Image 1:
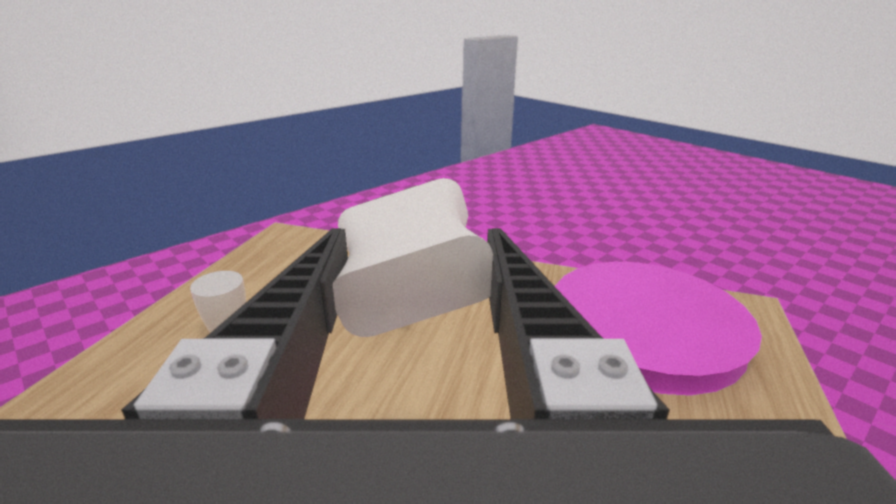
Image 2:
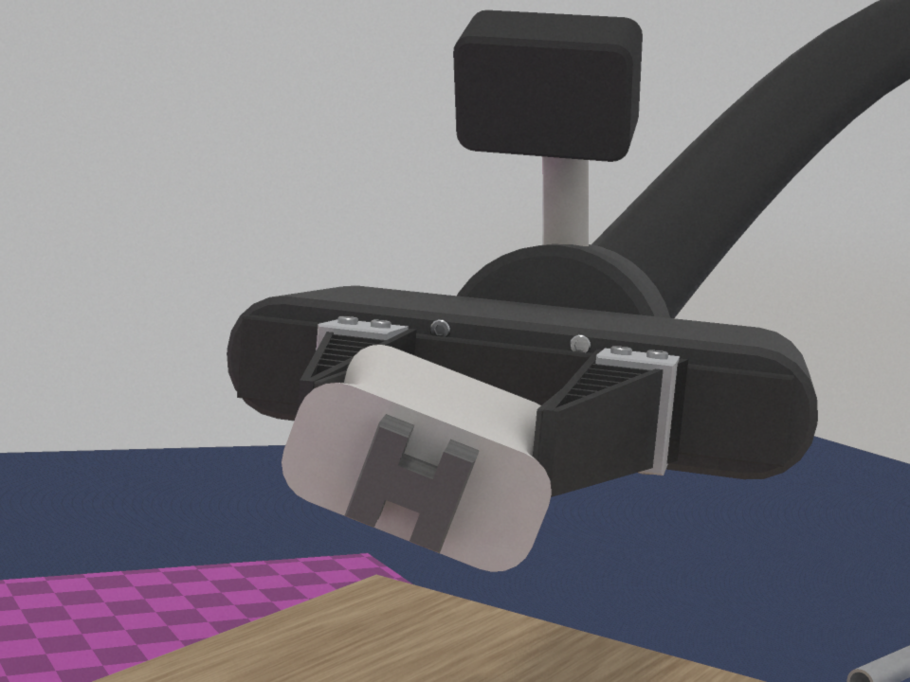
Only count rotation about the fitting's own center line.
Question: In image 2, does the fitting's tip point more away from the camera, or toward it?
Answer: Toward

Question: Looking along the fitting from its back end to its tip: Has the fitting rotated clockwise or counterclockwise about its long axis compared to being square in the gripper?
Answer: Counterclockwise
